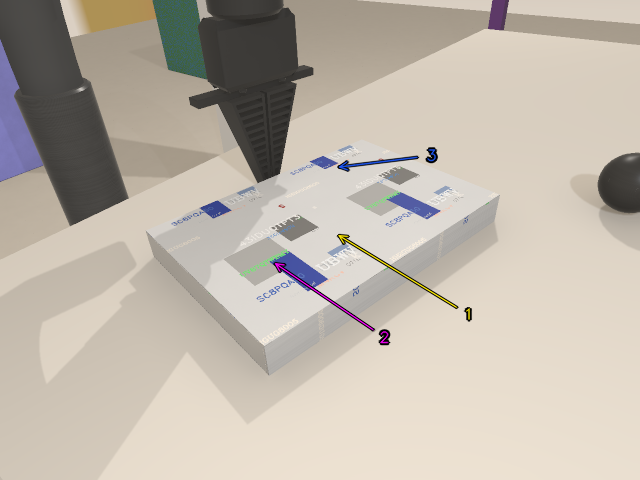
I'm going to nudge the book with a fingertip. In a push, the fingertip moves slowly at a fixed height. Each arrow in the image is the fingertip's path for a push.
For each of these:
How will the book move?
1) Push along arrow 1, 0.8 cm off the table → It slides along with almost no turn.
